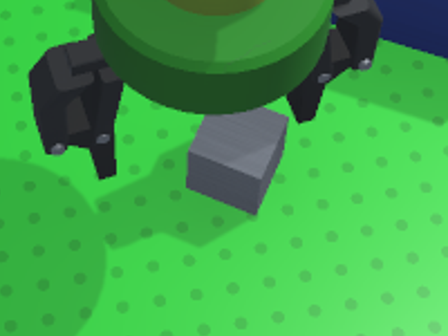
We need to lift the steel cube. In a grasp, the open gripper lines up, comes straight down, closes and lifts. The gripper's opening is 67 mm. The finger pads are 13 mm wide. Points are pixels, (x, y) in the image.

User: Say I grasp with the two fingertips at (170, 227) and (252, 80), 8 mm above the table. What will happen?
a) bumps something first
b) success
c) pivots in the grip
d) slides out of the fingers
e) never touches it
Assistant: b
